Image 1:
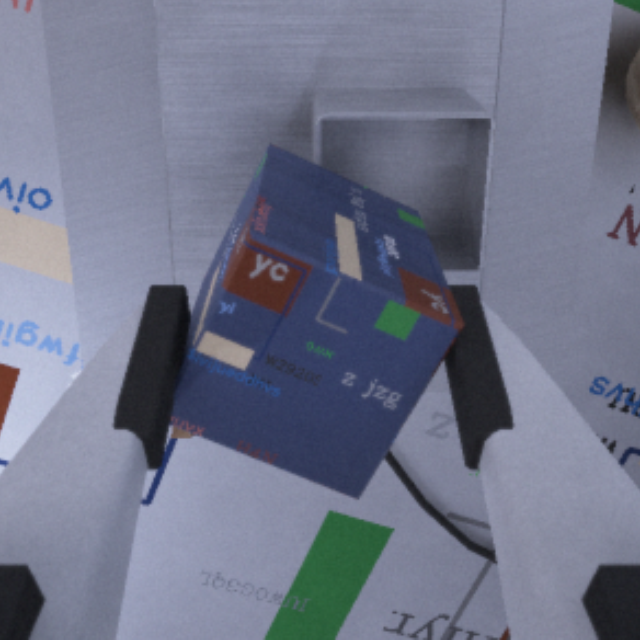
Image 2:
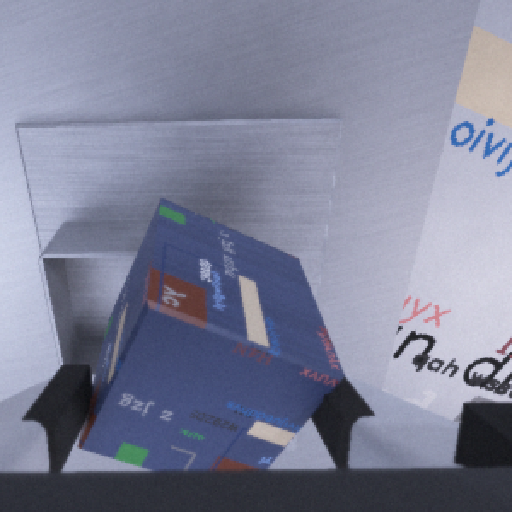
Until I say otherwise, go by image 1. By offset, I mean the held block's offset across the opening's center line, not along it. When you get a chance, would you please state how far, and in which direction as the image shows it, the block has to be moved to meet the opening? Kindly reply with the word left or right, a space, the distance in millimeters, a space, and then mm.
right 23.2 mm
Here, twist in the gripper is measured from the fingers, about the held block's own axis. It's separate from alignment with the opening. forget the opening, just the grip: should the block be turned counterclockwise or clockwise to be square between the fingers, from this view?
counterclockwise
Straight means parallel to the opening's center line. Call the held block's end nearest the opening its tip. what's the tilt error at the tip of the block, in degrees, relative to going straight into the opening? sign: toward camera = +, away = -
-2°
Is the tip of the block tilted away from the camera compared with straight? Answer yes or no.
yes
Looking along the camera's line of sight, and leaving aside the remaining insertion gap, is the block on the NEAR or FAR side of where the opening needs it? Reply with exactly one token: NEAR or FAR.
FAR
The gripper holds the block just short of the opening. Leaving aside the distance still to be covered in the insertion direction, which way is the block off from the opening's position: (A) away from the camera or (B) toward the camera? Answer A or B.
A
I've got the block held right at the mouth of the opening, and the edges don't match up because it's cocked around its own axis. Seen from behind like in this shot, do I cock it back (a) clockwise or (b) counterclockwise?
b
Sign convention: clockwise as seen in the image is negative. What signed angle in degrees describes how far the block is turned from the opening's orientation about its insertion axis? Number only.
-26
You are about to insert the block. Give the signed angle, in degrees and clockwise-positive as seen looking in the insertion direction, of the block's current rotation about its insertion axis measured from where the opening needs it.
+26°
